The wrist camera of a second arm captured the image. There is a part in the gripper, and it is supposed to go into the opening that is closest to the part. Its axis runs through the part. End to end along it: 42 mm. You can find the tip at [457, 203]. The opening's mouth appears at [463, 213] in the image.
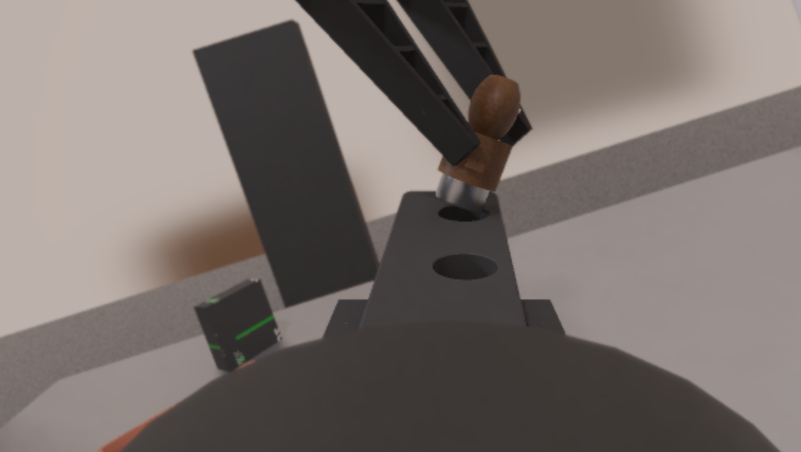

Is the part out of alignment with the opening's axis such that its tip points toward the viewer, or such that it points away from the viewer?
toward
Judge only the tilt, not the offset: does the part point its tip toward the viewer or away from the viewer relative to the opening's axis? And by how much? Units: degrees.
10 degrees toward
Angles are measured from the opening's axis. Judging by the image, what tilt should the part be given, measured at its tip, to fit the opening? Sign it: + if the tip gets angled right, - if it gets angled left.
20°
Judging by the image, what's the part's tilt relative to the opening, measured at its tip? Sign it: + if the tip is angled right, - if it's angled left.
-20°
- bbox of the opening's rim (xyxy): [438, 205, 489, 221]
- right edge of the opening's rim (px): [489, 213]
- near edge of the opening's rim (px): [463, 221]
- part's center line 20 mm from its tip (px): [479, 145]
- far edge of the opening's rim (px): [463, 205]
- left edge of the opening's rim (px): [438, 212]
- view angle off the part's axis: 83 degrees
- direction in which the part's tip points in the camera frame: [-0.35, 0.94, 0.07]
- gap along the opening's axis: 3 mm
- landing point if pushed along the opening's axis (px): [457, 212]
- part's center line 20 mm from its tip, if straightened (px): [458, 142]
